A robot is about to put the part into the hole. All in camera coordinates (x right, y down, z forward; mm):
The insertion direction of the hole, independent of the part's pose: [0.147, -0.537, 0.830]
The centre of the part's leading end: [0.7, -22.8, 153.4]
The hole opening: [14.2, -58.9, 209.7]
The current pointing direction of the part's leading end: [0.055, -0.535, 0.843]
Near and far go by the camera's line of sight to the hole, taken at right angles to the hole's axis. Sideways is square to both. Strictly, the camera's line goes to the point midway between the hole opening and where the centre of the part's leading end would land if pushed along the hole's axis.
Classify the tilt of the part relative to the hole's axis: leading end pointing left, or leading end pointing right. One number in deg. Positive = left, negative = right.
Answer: 5
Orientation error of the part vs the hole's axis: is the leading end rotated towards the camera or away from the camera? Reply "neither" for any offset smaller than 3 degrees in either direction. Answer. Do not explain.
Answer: neither
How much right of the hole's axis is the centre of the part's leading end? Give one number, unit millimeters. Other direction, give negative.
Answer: -3.5
